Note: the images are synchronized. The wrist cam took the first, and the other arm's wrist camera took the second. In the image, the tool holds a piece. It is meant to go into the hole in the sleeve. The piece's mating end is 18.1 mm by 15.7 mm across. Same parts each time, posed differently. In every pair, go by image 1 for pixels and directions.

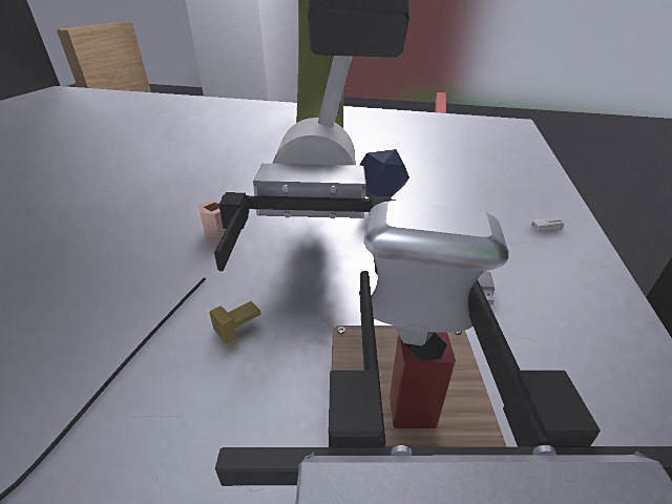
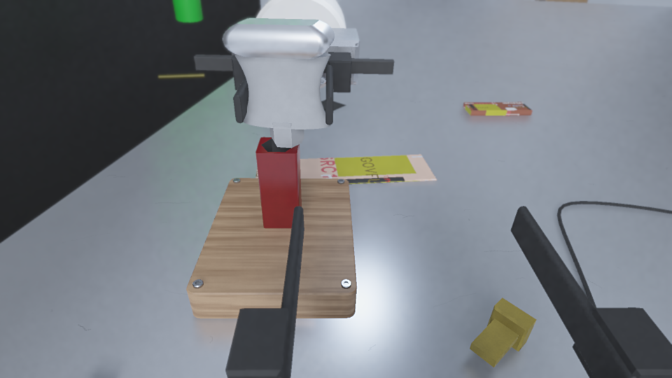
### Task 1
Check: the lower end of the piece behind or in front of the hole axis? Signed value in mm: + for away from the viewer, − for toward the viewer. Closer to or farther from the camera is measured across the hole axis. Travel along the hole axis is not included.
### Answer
2
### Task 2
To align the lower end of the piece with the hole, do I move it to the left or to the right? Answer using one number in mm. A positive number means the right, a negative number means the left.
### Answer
6

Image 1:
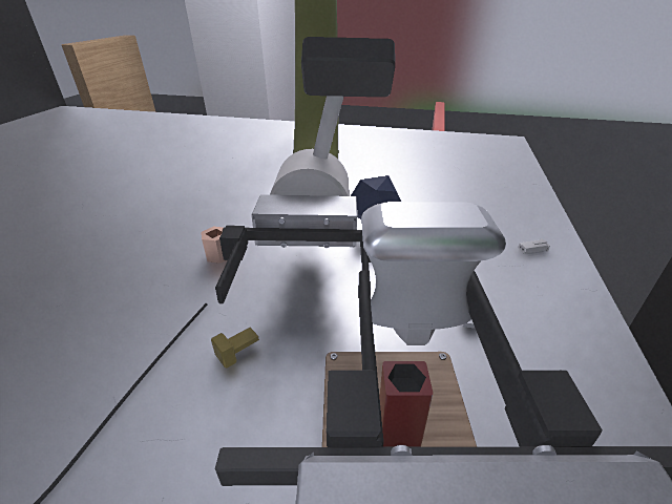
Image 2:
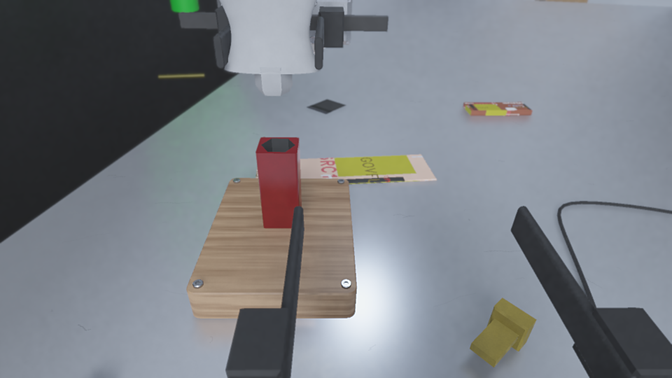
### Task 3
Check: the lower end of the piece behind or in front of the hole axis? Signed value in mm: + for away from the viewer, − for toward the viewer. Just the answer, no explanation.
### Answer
0
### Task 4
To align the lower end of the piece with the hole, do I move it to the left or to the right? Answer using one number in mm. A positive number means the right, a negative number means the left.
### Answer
0

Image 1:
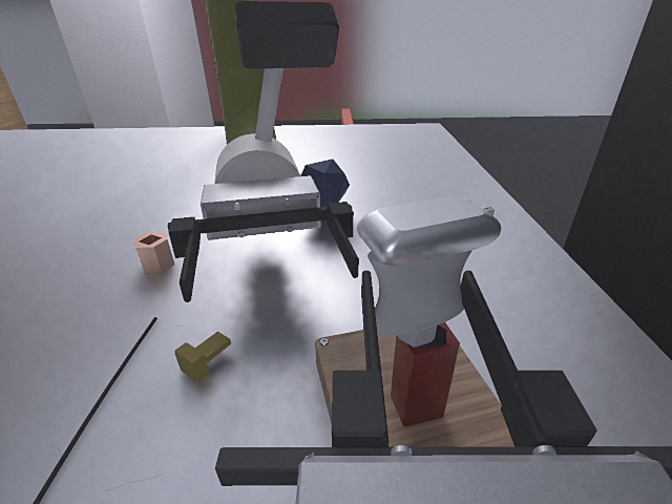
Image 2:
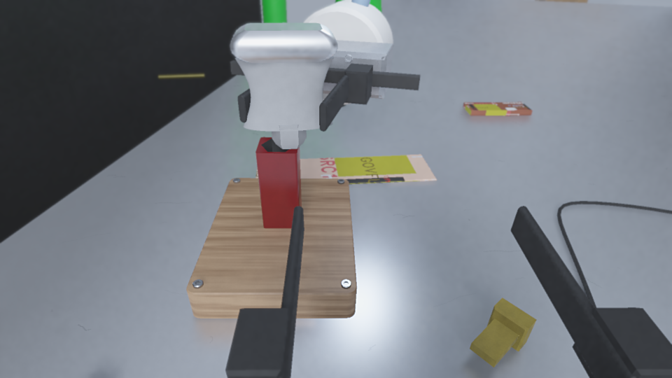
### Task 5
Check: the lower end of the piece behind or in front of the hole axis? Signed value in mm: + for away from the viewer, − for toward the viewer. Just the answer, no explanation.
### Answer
-3
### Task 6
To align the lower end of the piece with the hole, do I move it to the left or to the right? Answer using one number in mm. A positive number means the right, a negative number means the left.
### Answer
5

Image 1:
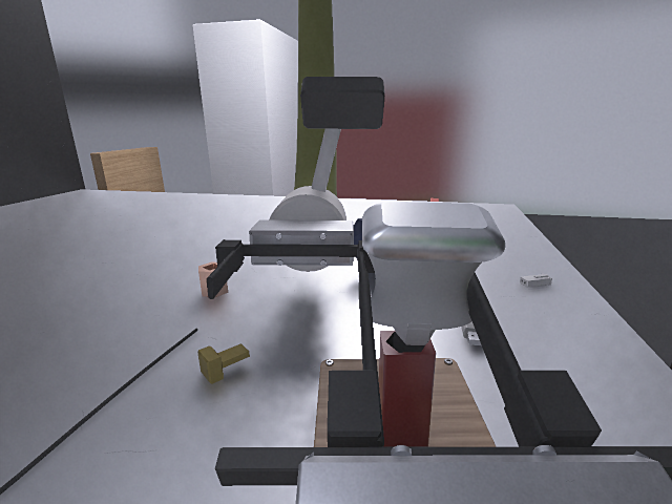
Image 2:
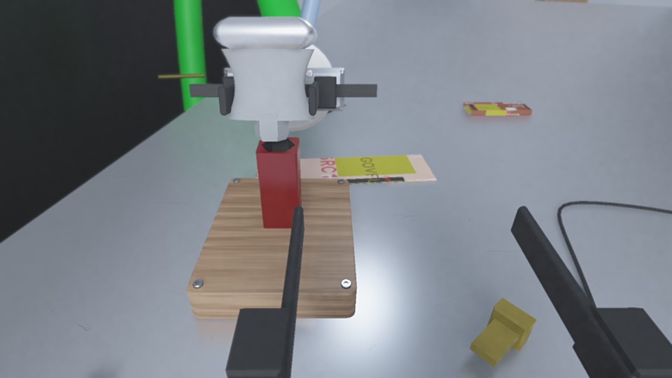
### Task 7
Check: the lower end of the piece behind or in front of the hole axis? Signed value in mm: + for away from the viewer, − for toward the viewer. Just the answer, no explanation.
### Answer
1
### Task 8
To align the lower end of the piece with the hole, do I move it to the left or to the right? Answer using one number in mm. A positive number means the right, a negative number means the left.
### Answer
-3

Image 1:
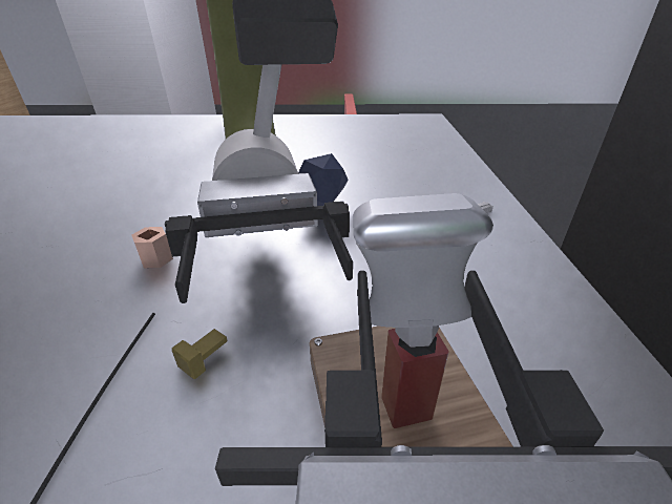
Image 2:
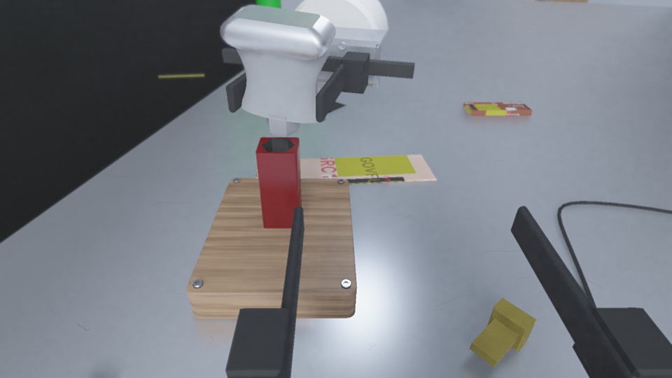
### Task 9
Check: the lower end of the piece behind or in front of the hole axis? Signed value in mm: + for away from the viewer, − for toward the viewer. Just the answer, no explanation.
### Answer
-5
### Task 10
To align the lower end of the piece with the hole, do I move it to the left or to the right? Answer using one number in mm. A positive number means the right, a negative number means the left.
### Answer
1
